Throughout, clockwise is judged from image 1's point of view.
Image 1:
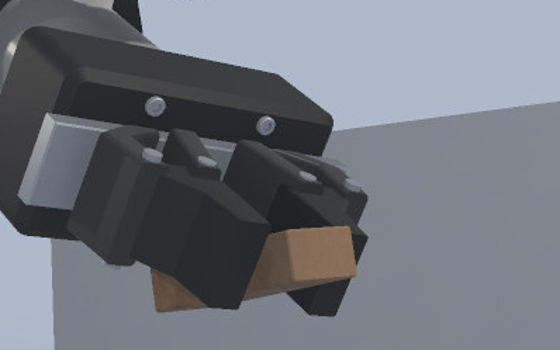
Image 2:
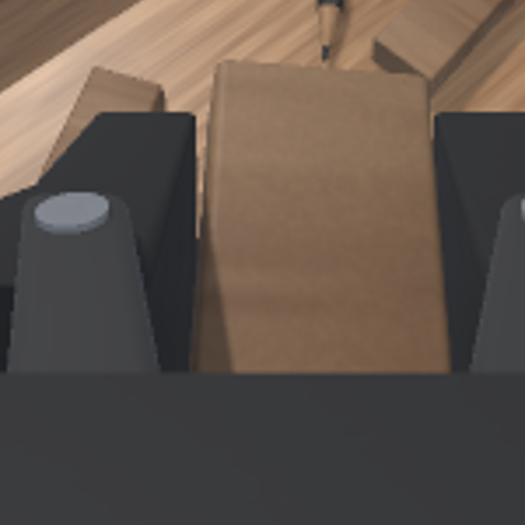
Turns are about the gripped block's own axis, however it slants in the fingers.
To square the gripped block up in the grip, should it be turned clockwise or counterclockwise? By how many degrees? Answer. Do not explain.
clockwise, 8°
